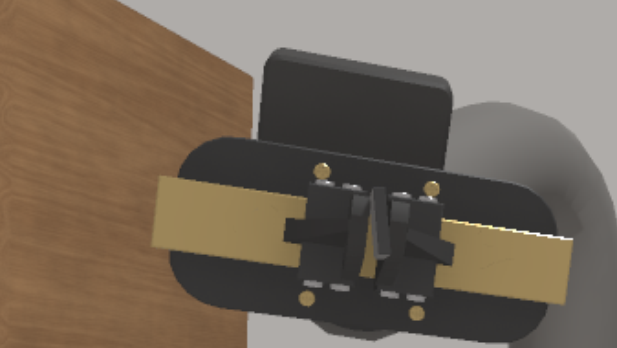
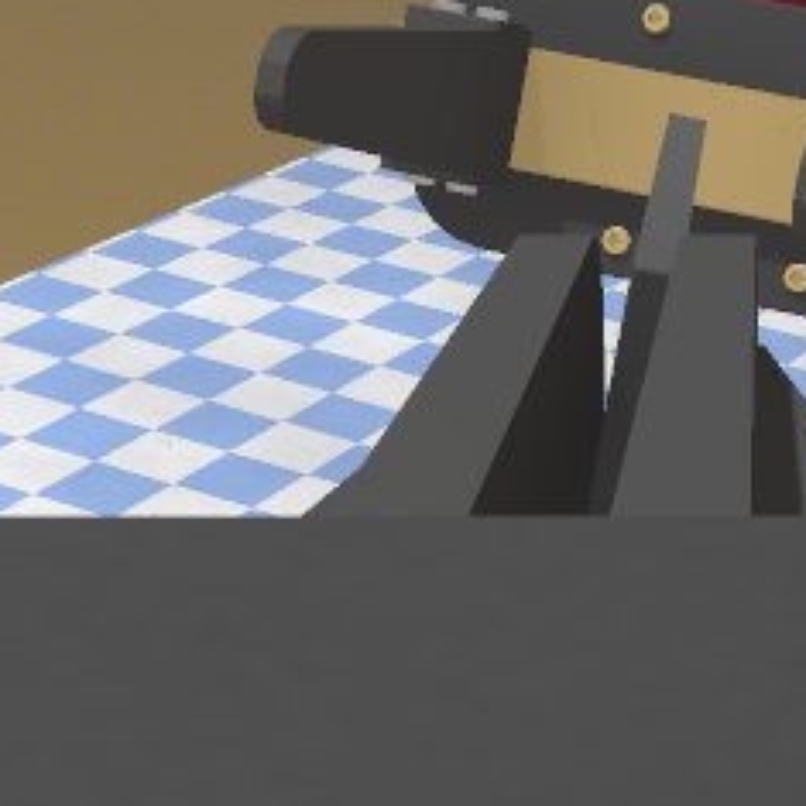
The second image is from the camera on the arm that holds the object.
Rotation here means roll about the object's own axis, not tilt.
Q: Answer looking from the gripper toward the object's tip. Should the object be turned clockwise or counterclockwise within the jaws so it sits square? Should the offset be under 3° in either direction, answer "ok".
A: Counterclockwise
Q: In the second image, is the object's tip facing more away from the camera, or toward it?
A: Away
